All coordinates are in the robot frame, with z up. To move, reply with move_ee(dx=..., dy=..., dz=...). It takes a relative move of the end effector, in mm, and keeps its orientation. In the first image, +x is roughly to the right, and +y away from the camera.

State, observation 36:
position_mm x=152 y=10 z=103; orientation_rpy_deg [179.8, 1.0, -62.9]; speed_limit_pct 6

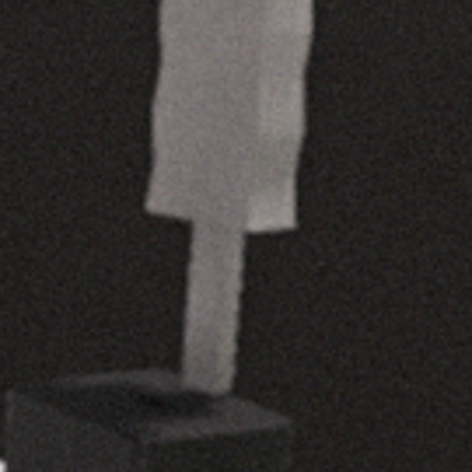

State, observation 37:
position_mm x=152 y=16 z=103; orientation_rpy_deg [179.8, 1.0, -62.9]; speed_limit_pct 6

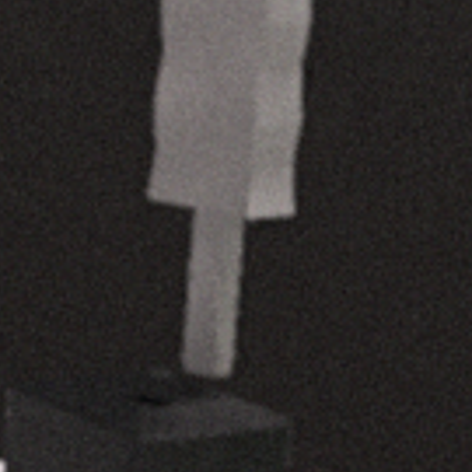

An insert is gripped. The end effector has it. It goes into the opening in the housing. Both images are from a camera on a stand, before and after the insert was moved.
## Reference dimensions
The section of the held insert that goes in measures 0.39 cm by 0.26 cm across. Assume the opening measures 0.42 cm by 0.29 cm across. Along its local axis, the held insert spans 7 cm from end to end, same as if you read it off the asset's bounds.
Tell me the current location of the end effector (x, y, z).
x=152 y=16 z=103
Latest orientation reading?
[179.8, 1.0, -62.9]
